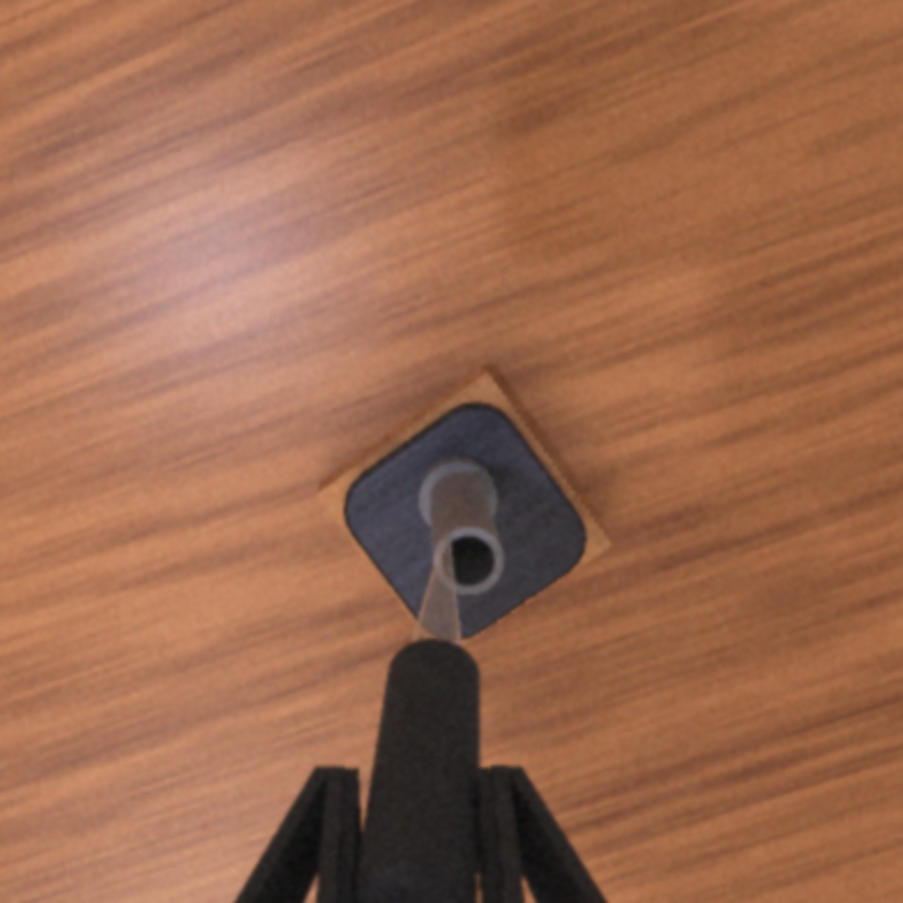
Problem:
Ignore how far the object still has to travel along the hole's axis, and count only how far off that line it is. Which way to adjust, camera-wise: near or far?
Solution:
Far.

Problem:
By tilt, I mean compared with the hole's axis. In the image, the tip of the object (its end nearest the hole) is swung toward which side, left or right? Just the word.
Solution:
right

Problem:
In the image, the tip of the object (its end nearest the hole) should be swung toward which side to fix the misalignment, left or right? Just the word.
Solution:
left

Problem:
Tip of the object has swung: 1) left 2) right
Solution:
2

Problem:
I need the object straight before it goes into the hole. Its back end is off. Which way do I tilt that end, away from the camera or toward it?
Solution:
Toward the camera.

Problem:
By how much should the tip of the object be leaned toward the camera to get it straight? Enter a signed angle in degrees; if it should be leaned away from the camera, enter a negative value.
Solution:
-8°

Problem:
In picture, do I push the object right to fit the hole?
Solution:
Yes

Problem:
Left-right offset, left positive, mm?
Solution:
3.2 mm

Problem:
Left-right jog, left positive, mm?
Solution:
-3.2 mm
